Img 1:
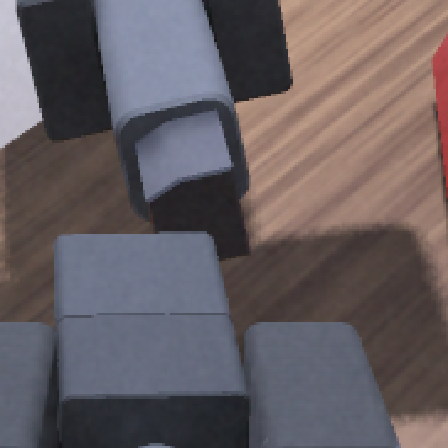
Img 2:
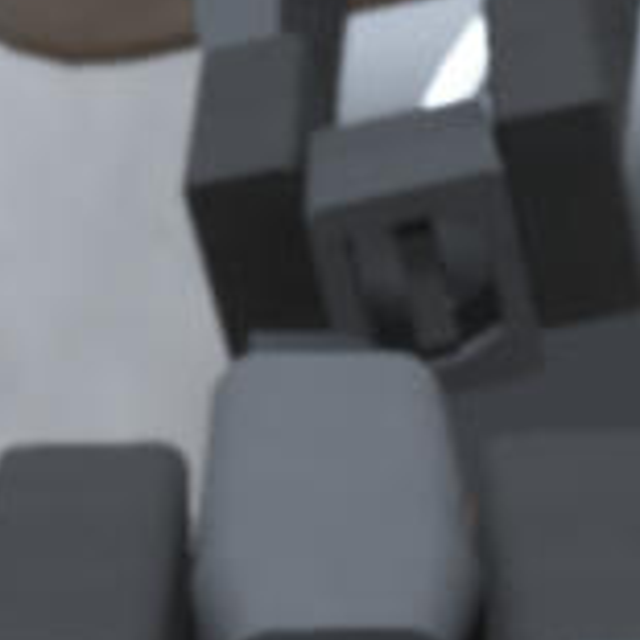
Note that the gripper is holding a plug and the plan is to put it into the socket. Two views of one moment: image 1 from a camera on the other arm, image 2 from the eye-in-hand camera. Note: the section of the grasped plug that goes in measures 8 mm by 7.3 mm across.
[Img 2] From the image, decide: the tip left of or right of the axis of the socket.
Left

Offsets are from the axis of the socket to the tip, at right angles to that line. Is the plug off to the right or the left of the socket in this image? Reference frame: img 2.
The left

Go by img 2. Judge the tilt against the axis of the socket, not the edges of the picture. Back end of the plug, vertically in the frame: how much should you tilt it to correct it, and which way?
3°, down

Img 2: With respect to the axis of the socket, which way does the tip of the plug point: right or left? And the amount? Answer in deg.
0 degrees

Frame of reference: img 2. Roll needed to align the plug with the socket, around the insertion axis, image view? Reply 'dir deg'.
ccw 13

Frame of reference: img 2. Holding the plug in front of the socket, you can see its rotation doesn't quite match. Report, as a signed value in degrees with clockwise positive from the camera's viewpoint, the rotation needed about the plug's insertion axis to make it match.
-13 degrees

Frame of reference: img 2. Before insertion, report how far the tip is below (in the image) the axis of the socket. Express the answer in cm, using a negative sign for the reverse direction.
0.19

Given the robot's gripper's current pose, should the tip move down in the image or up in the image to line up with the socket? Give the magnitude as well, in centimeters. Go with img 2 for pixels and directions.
0.19 cm up
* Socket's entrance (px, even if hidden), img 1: [133, 311]
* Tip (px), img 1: [197, 222]
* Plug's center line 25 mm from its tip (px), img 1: [169, 103]
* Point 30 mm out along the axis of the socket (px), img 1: [114, 161]
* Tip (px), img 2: [324, 410]
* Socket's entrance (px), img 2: [427, 293]
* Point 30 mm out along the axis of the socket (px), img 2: [450, 442]
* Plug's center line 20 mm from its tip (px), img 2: [329, 504]
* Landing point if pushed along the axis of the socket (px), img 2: [323, 326]
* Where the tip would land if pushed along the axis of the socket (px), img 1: [218, 316]
